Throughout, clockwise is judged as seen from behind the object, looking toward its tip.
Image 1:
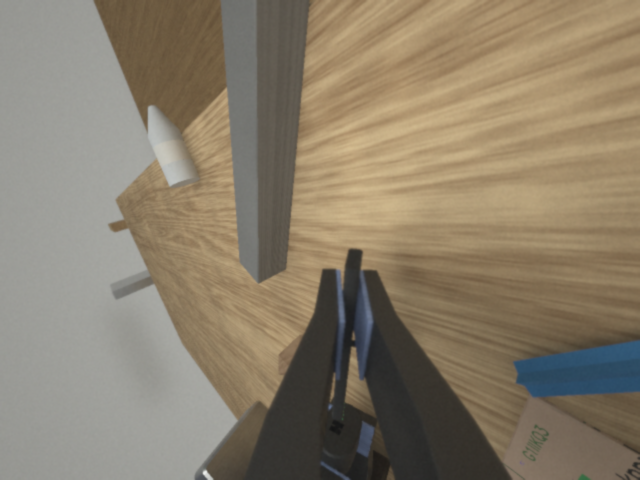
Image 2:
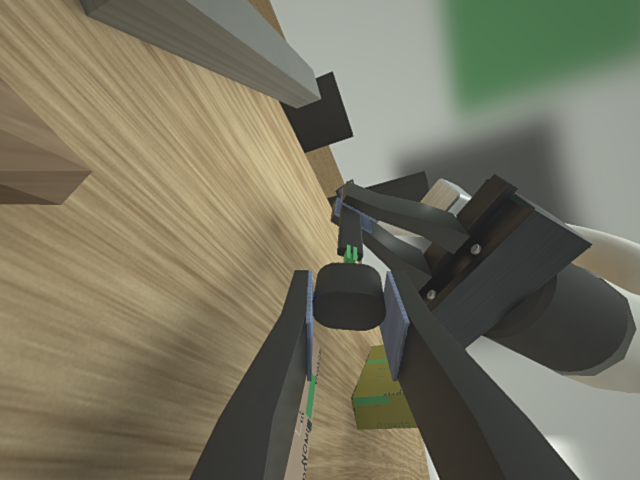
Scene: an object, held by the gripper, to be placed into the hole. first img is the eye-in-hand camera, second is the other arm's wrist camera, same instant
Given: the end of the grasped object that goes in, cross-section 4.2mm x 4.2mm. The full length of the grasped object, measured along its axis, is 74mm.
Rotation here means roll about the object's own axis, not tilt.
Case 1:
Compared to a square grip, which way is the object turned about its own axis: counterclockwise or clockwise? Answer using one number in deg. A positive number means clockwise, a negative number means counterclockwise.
11.0
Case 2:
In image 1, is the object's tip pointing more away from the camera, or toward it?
Away
